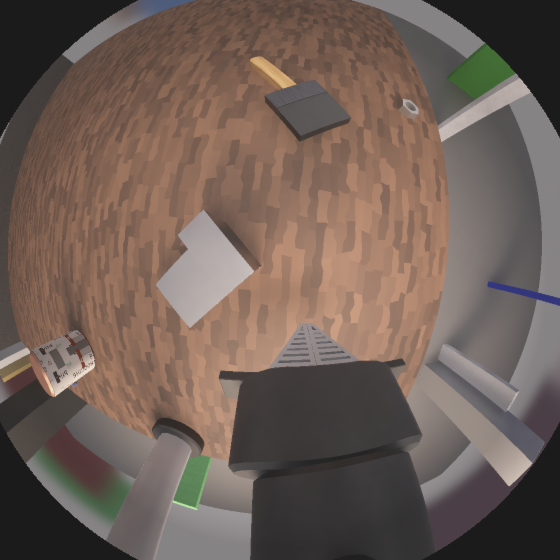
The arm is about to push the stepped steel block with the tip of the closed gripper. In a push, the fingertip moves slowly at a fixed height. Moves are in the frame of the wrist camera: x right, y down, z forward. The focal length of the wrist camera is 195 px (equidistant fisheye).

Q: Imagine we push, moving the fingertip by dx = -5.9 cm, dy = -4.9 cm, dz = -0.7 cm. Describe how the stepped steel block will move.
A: It slides, and turns counterclockwise by about 20° (seen from above).

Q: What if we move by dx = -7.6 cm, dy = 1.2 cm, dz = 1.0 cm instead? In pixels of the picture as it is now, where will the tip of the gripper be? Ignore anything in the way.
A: (212, 335)

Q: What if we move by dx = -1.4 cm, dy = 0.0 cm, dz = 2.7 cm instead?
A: (286, 319)
